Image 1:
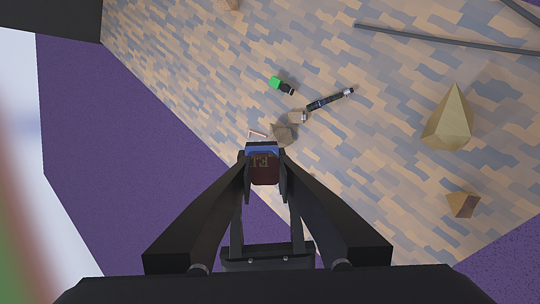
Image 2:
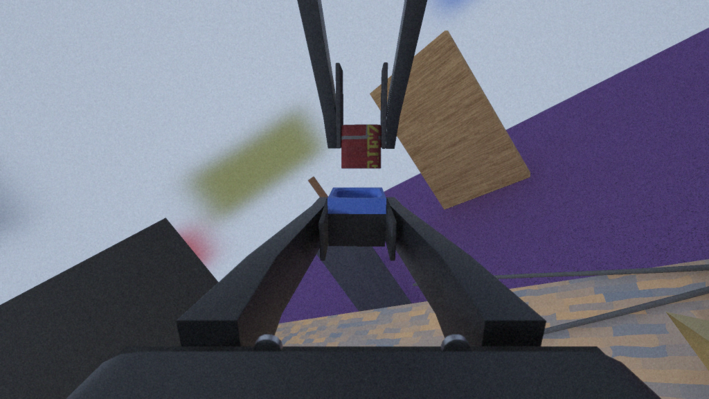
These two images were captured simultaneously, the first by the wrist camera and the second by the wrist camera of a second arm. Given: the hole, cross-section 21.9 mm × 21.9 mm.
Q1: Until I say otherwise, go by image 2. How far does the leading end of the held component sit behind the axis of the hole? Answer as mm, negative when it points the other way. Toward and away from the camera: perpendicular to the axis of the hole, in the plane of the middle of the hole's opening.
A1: 3
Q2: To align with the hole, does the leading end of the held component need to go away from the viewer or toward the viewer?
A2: Toward
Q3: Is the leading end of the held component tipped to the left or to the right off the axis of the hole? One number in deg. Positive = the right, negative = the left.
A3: 0
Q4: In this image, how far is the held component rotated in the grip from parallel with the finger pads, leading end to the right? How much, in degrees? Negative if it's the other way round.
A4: 0
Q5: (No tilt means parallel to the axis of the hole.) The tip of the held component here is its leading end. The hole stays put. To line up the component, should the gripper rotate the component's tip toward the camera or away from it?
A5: Rotate the tip 8° away from the camera.
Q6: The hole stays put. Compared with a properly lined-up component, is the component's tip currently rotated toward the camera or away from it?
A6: The tip is rotated 8° toward the camera.
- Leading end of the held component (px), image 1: [264, 165]
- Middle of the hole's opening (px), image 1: [262, 164]
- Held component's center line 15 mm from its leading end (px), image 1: [264, 169]
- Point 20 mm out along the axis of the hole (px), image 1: [262, 172]
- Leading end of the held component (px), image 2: [361, 168]
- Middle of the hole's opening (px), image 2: [357, 192]
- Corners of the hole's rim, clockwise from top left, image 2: [337, 188], [377, 188], [379, 197], [333, 196]
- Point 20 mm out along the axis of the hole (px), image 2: [357, 152]
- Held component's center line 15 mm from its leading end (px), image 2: [361, 138]
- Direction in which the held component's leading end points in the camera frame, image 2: [0.00, 1.00, 0.10]
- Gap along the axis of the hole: 12 mm
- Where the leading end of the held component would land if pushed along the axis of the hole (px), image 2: [361, 191]
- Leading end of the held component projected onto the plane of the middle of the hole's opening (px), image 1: [264, 160]
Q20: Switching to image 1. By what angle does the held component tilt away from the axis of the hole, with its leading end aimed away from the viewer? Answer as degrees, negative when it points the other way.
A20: 8
